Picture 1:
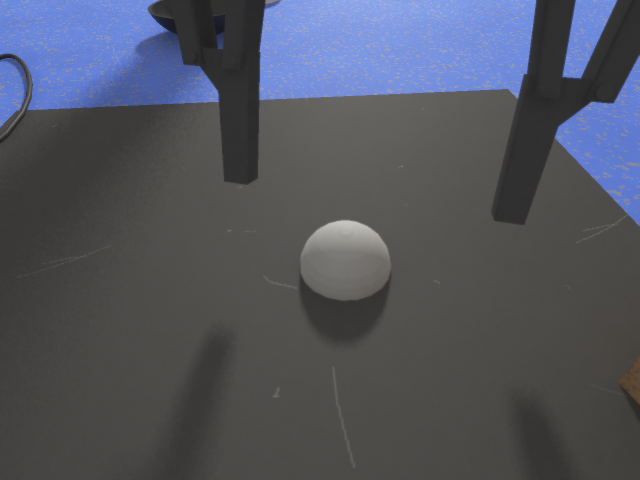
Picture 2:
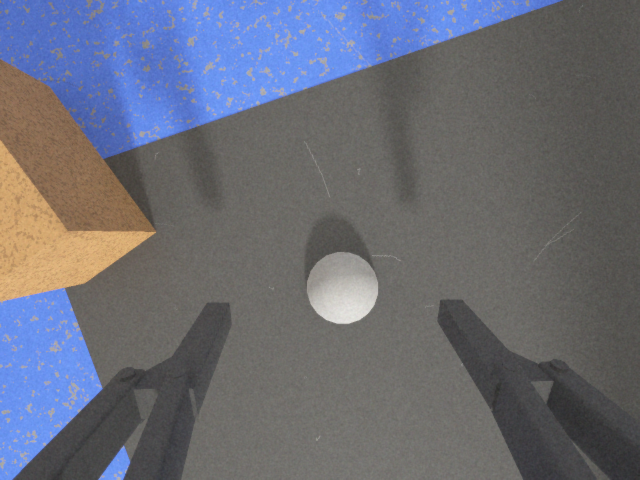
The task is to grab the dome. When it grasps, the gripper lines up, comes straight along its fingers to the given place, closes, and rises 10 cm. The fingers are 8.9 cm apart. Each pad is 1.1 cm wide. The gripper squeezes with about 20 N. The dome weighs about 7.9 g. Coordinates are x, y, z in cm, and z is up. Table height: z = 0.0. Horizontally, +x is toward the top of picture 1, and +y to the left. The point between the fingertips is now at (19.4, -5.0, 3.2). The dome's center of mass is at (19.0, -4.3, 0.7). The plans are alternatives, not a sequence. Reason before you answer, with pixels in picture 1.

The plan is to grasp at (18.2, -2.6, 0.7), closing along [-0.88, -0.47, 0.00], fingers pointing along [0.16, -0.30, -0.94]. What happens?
Open fingertips: (260, 205) and (365, 356)
Their height above the table: 0.7 cm
Way in: clear.
The fingers overlap it by 0.3 cm from their tips.
They meet a corner or a slope.
That's too steep for friction to hold.
Answer: It slips out as the fingers close.

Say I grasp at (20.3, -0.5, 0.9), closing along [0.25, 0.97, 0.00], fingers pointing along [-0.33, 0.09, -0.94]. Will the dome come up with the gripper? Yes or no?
Open fingertips: (159, 213) and (359, 246)
Their height above the table: 0.9 cm
Way in: a finger hits the dome at (361, 229).
Answer: No
